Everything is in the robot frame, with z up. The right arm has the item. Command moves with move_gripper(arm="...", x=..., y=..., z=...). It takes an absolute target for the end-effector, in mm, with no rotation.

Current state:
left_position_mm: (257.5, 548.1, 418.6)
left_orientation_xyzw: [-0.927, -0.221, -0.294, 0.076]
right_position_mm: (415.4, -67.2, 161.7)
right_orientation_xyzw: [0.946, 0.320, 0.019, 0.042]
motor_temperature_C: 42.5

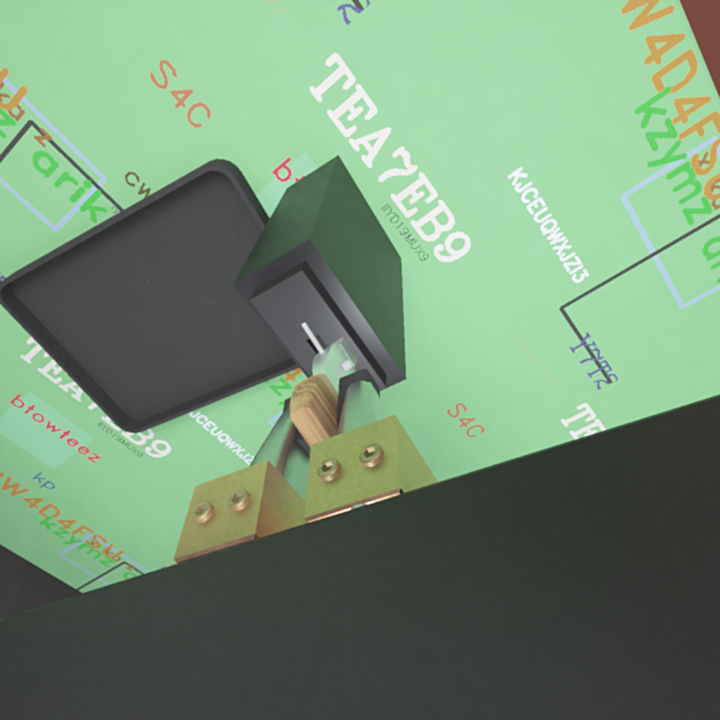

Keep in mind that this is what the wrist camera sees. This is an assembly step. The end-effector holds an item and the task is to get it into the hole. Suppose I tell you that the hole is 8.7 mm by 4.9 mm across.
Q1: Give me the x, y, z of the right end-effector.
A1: (415.4, -67.2, 161.7)

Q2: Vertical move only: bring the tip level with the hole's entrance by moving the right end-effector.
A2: move_gripper(arm="right", x=415.4, y=-67.2, z=152.3)
